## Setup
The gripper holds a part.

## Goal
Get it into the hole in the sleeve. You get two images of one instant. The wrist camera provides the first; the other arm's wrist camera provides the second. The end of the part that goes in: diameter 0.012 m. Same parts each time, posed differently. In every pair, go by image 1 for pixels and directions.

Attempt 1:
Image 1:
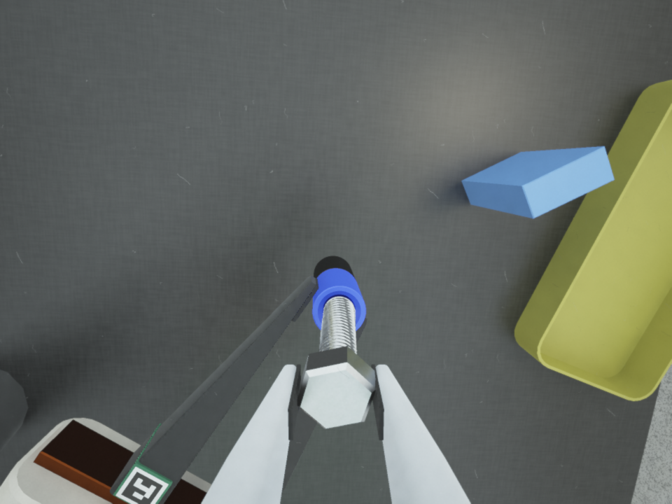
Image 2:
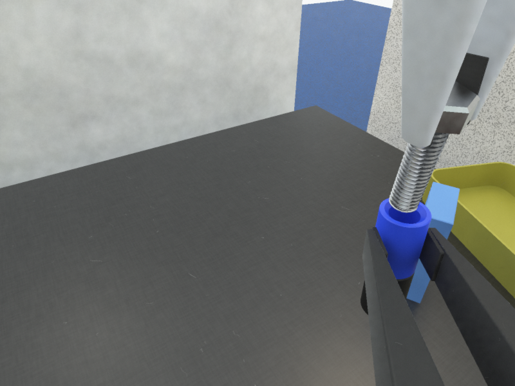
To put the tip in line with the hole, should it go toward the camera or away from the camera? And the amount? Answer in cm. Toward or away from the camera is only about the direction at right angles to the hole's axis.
Away, 0.18 cm
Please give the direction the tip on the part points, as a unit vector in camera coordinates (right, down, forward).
[0.03, -0.32, 0.95]

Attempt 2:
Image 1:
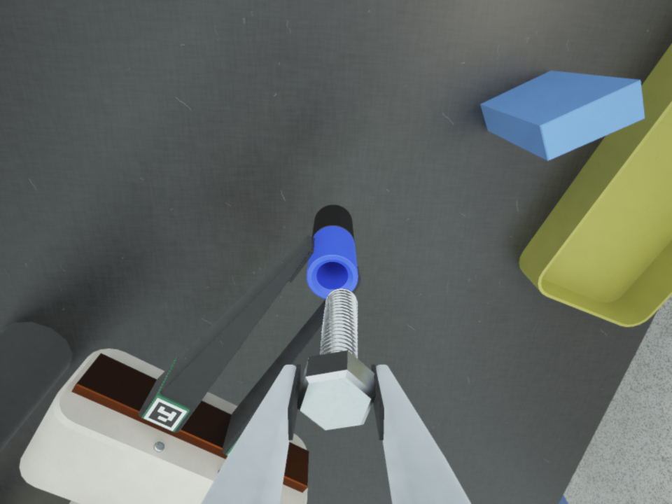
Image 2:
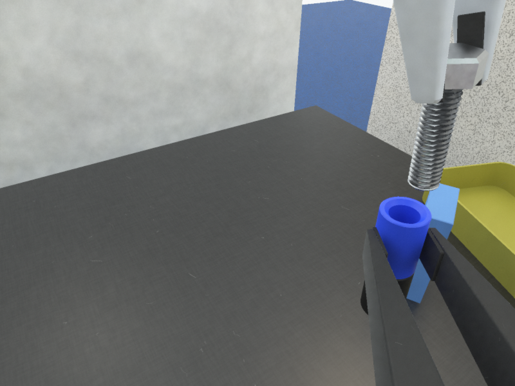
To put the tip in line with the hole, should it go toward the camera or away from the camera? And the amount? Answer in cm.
Toward, 0.24 cm
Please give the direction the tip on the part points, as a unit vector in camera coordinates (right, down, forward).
[0.05, -0.41, 0.91]

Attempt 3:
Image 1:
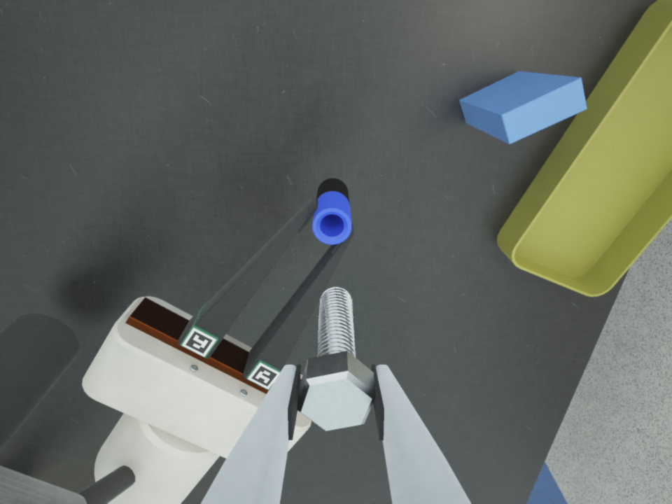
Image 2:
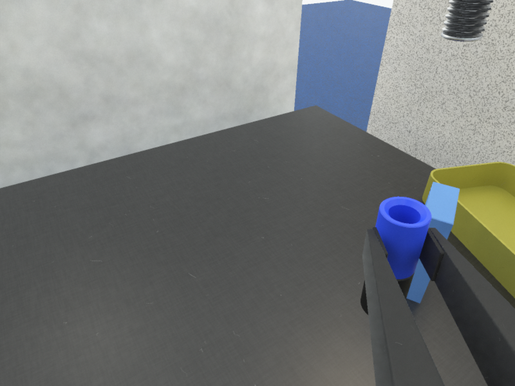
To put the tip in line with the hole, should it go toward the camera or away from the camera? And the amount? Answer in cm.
Toward, 0.22 cm
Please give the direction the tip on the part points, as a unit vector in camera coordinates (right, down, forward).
[0.00, -0.43, 0.90]

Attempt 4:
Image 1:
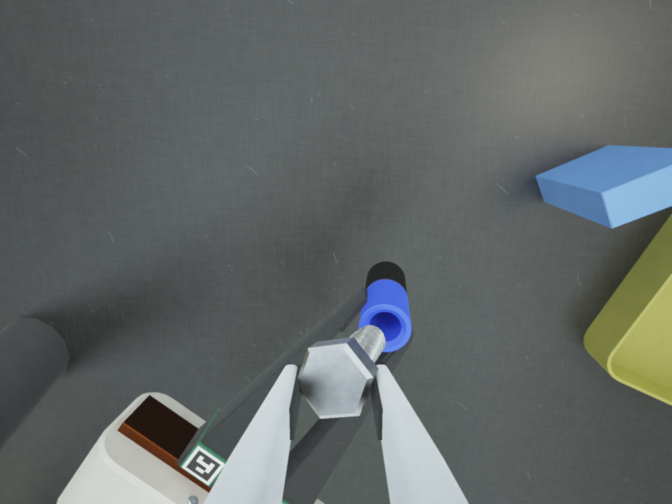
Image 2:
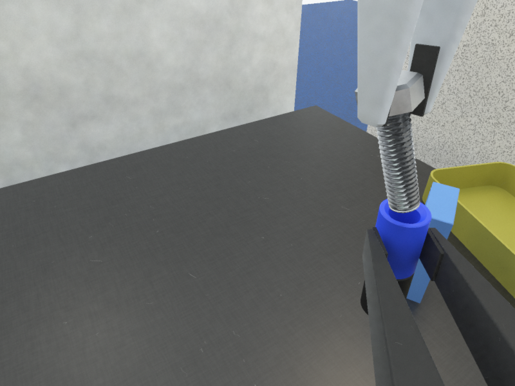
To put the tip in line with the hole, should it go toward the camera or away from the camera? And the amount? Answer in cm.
Toward, 0.19 cm
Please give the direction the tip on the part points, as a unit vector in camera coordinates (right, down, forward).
[0.28, -0.01, 0.96]

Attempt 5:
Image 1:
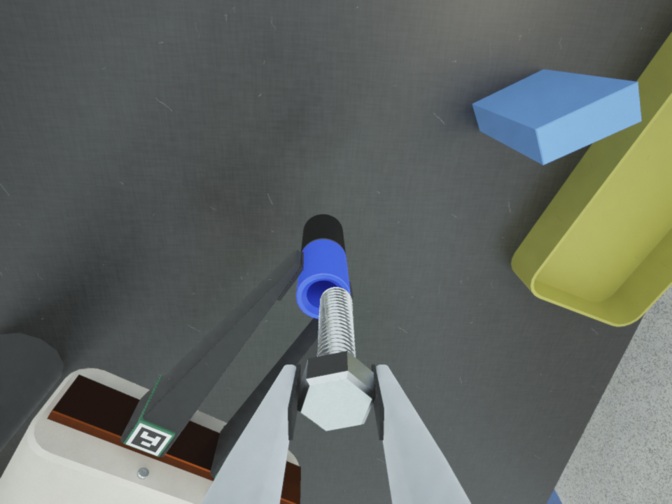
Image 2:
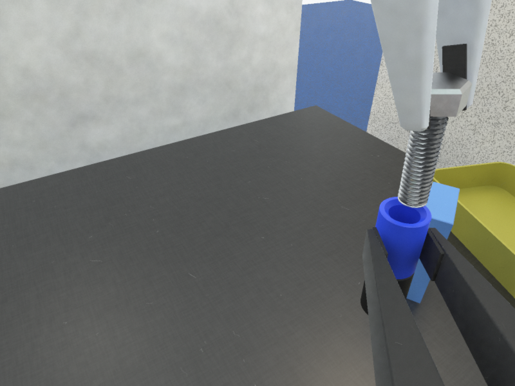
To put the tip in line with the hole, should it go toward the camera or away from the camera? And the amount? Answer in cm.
Away, 0.07 cm
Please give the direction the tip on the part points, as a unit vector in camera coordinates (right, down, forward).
[0.00, -0.43, 0.90]
